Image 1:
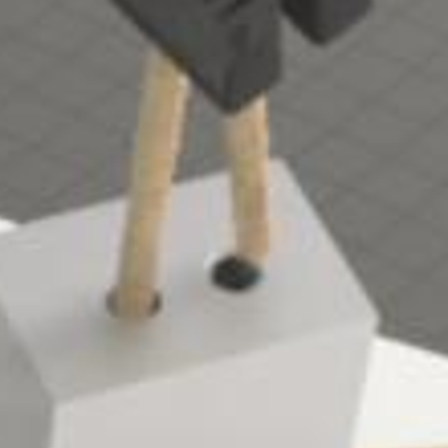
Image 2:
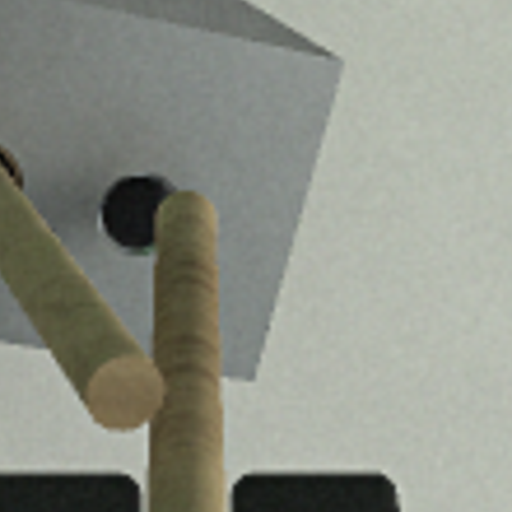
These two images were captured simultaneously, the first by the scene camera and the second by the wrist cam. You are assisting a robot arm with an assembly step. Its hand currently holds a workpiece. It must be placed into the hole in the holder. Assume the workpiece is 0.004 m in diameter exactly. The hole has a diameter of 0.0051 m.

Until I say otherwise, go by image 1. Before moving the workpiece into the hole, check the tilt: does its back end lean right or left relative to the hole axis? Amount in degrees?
Left, 7°

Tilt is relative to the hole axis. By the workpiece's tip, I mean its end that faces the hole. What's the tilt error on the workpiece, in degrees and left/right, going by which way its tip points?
7° right
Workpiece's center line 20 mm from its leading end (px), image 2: (186, 352)
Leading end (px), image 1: (254, 243)
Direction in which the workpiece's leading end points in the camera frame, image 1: [-0.01, 0.60, 0.80]
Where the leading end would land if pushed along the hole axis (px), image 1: (251, 259)
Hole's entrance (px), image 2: (139, 214)
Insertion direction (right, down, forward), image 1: [-0.15, 0.78, 0.61]
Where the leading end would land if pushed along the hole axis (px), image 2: (176, 207)
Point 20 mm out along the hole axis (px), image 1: (257, 134)
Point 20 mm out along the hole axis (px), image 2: (229, 311)
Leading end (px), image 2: (186, 217)
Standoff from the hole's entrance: 2.4 mm
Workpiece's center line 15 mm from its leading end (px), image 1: (248, 170)

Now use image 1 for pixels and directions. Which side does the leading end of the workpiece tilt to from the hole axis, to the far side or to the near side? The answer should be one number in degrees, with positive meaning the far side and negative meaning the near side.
+16

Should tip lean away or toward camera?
toward

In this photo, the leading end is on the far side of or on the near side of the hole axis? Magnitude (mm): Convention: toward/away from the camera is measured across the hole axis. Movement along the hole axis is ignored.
Far side, 2.1 mm

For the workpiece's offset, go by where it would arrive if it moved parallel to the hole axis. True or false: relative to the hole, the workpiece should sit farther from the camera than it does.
False
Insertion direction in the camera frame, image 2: [-0.28, -0.32, 0.91]
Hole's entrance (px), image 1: (234, 271)
